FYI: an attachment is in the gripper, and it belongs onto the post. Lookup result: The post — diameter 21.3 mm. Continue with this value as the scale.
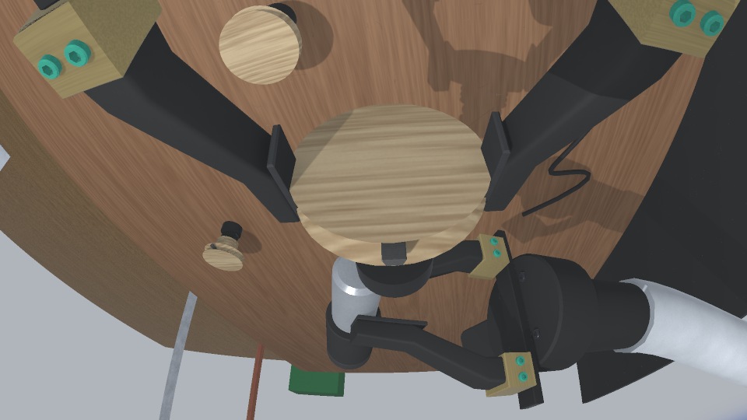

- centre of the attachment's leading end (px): x=394, y=264
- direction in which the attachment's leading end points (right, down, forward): [0.08, 0.65, 0.76]
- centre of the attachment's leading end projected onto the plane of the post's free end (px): x=393, y=267
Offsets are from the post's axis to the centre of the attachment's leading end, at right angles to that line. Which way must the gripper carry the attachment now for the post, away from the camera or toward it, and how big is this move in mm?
Toward the camera, 4 mm.
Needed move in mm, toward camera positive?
4 mm
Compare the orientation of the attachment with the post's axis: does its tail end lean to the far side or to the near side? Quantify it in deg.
2° to the near side
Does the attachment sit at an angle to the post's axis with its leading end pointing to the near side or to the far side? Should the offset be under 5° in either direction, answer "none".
none
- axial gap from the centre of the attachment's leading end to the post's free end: 3 mm
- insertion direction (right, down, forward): [-0.10, 0.65, 0.75]
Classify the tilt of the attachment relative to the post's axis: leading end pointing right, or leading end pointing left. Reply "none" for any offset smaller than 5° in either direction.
right
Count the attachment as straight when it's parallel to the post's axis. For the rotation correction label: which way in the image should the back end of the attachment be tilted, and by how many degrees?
Right, 10°
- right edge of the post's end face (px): x=381, y=273
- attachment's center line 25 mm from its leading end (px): x=392, y=224
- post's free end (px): x=359, y=269
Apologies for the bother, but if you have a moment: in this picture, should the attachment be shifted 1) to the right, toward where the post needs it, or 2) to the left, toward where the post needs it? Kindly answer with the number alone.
2
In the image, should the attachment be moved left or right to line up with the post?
Left
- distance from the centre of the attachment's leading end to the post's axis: 13 mm
